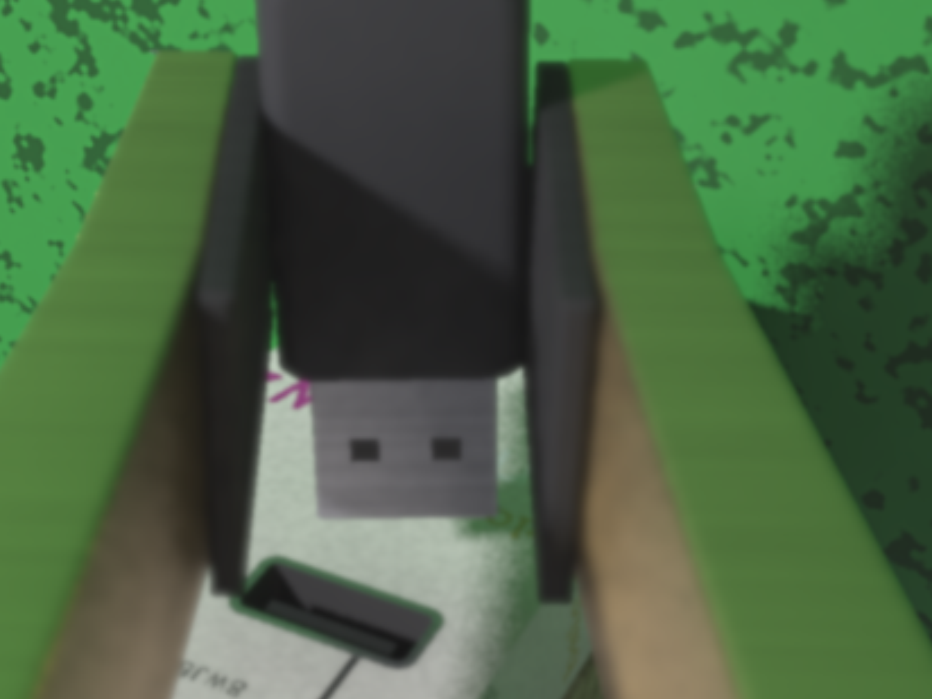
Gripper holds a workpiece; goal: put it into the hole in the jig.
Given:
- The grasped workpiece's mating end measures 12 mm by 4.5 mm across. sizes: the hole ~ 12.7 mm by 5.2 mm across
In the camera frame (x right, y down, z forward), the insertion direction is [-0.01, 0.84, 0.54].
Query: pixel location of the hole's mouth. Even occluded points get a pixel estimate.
[335, 611]

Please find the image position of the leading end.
[407, 500]

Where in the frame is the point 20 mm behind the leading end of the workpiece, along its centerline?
[400, 239]

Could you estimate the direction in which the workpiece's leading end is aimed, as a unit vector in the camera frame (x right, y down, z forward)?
[0.03, 0.86, 0.50]

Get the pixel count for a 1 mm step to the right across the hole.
14.8

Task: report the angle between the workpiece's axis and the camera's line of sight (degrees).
54 deg

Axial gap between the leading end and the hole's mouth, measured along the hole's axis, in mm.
7.1 mm

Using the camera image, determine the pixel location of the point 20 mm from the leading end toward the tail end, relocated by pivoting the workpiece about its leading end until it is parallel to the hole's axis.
[414, 246]

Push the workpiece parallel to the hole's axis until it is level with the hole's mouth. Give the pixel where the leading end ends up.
[405, 582]

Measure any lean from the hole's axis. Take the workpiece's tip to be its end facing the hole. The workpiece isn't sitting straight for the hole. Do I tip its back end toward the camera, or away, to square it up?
Toward

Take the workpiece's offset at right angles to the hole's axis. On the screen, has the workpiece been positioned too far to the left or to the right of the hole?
It has been positioned too far to the right.

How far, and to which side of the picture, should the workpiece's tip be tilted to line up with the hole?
2° to the left

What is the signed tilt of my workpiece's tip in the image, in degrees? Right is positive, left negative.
2°

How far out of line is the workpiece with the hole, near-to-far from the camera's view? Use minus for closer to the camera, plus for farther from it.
+3.1 mm

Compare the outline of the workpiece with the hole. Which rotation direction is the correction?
Clockwise

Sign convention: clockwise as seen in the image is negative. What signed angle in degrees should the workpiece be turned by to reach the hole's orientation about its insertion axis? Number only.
-26

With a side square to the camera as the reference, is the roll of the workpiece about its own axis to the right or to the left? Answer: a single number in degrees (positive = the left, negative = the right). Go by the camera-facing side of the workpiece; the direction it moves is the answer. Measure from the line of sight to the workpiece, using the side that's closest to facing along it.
1
